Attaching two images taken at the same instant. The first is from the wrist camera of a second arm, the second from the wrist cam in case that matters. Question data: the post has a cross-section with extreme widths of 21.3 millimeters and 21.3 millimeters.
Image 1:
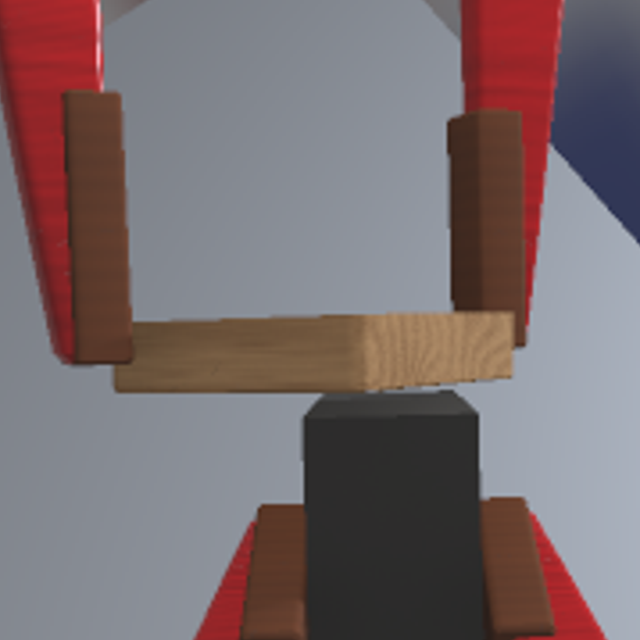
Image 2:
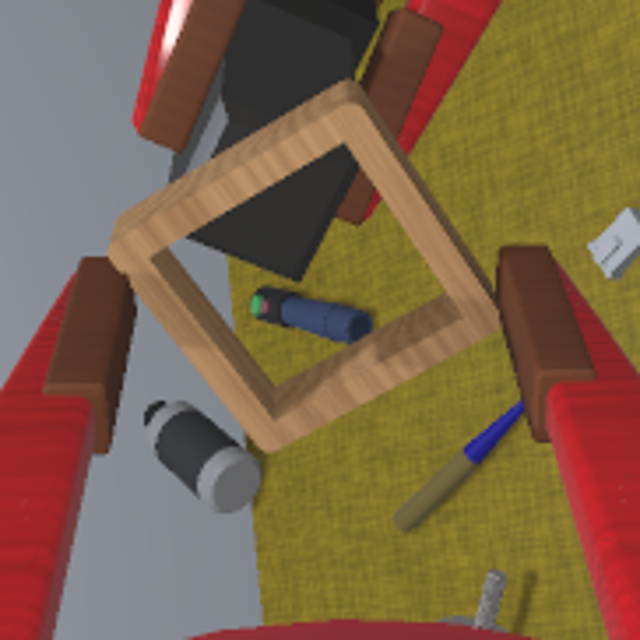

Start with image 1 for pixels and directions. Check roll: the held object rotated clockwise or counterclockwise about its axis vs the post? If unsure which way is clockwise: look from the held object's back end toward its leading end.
clockwise
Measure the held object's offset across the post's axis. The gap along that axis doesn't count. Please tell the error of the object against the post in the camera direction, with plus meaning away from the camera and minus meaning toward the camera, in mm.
+5 mm
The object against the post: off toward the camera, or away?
away
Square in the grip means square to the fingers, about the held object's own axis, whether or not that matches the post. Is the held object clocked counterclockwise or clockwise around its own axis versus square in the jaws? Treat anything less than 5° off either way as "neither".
counterclockwise
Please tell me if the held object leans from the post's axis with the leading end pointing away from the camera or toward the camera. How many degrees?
0°
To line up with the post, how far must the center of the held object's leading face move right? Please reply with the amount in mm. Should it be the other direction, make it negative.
9
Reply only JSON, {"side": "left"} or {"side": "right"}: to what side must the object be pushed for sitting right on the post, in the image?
{"side": "right"}
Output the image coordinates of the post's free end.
[388, 395]
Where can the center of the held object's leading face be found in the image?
[319, 385]
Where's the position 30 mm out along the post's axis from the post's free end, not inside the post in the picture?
[382, 155]
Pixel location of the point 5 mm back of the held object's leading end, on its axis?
[318, 346]
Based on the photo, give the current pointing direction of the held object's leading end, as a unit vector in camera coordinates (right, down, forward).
[0.03, 0.99, 0.10]
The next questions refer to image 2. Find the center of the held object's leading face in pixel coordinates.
[307, 257]
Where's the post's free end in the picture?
[261, 199]
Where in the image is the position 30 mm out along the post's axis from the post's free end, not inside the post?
[257, 308]
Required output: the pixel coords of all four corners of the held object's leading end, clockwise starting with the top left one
[109, 219], [352, 73], [498, 293], [266, 421]
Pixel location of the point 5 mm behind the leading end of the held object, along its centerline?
[307, 274]
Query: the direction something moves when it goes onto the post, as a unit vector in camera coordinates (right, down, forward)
[-0.02, -0.42, 0.91]
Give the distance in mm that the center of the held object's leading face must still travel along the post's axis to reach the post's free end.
1 mm
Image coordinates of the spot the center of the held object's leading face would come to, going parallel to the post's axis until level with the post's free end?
[306, 252]
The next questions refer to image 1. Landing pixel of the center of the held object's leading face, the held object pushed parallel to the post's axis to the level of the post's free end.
[319, 395]
